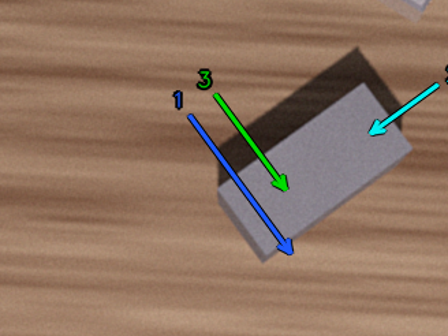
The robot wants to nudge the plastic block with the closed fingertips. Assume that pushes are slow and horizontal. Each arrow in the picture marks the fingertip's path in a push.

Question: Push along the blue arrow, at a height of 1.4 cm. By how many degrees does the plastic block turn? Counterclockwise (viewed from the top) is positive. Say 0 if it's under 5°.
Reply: 64

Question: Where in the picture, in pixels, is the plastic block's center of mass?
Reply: (311, 177)

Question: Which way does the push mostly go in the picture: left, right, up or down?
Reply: down
